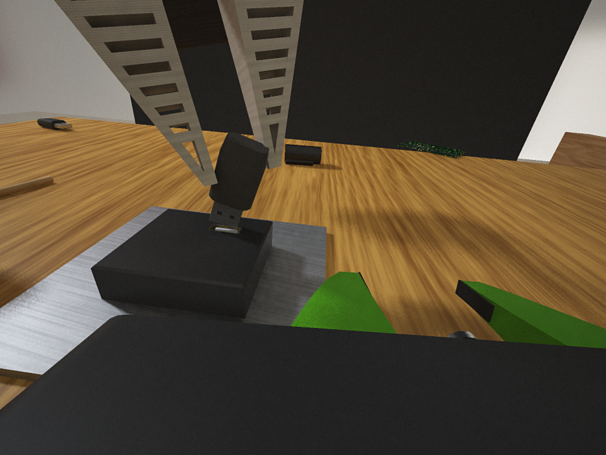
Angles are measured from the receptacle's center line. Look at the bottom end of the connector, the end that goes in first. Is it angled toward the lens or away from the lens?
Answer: away
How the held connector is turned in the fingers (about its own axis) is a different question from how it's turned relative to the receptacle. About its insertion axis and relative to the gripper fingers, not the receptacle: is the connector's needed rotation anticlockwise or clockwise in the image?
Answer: anticlockwise
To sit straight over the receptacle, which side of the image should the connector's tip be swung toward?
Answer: Right
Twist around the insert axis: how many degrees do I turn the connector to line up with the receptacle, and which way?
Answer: 7°, clockwise
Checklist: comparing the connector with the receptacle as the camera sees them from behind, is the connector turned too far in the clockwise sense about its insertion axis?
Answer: No
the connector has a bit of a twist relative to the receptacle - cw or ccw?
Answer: ccw
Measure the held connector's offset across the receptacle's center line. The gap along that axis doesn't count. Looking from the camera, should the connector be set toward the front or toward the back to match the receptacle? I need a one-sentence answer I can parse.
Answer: It should be set toward the front.
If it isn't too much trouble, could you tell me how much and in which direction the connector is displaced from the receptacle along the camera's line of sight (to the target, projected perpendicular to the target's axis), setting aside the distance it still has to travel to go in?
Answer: 1.3 mm away from the camera
